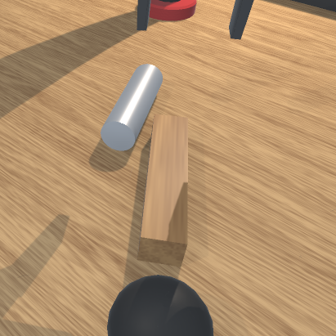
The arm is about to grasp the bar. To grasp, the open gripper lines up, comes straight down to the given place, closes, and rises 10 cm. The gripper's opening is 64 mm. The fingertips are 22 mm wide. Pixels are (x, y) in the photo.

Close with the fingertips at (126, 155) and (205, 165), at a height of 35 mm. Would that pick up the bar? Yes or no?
No
